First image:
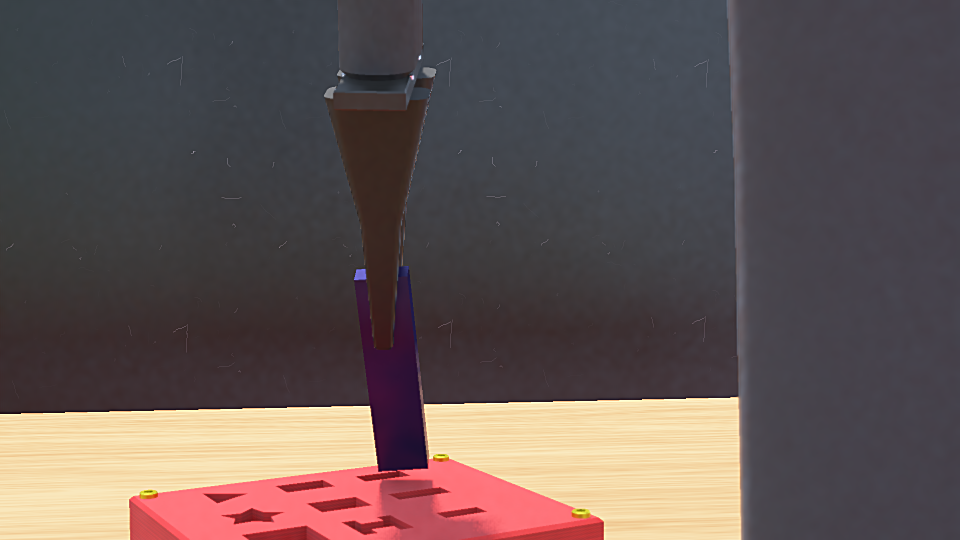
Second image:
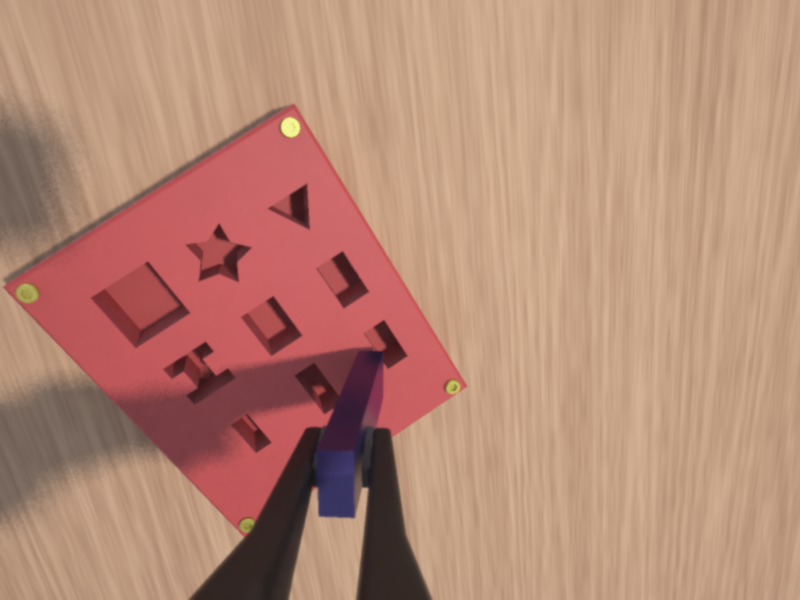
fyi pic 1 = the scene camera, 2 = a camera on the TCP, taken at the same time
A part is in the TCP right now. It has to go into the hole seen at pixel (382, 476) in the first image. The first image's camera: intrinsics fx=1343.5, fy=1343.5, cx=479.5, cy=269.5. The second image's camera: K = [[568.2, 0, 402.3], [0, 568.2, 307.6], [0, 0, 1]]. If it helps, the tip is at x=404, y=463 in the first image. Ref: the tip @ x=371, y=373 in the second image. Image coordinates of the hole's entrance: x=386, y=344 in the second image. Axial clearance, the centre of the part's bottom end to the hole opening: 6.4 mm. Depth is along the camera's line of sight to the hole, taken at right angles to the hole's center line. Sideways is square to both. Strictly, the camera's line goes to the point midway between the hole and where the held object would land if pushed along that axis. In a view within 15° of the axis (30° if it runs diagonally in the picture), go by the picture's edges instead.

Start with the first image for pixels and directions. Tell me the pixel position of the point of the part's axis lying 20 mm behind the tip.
x=398, y=416
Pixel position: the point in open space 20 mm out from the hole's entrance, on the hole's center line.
x=382, y=423
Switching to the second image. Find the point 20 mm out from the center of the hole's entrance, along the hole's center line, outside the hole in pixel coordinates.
x=399, y=365
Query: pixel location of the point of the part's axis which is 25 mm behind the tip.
x=362, y=400
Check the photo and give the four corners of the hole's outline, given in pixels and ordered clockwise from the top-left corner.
x=363, y=333, x=384, y=319, x=407, y=356, x=387, y=369
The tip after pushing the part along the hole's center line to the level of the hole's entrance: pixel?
x=367, y=367
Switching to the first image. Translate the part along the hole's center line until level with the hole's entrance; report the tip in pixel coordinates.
x=404, y=480
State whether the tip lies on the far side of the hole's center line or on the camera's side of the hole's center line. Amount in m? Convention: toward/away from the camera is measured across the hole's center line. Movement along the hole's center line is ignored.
0.0080 m to the camera's side
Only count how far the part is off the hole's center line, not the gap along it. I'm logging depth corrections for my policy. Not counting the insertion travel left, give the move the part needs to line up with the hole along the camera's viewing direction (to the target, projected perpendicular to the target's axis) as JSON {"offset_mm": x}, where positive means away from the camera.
{"offset_mm": 8.0}
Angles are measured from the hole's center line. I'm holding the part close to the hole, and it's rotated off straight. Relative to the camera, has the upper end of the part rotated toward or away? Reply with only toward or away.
toward
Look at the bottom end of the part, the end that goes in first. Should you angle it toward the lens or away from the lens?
toward
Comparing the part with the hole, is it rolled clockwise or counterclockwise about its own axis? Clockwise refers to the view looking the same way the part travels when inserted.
Clockwise
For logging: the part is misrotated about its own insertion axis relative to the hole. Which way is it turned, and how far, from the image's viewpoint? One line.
clockwise 31 degrees
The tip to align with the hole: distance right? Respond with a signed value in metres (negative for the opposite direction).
-0.0079
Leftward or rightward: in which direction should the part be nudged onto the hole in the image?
Leftward
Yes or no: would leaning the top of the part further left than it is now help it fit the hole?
no
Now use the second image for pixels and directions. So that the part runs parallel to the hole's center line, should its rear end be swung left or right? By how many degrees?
15° right
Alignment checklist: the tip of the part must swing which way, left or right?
left
